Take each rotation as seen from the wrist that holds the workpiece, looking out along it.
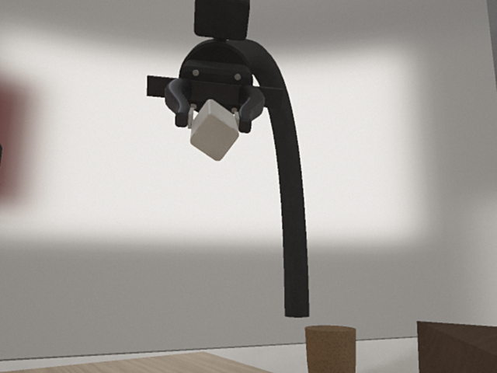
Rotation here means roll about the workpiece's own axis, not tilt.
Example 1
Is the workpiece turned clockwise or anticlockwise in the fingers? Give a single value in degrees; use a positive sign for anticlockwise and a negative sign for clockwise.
31
